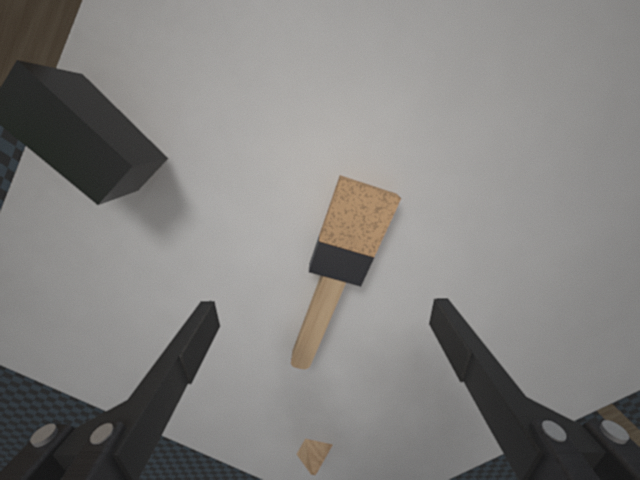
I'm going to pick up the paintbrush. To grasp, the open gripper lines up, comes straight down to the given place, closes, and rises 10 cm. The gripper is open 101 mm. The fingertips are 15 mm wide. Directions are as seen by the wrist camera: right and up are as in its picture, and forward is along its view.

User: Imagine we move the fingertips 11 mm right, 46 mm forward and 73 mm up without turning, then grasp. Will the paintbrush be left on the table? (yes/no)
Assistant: yes
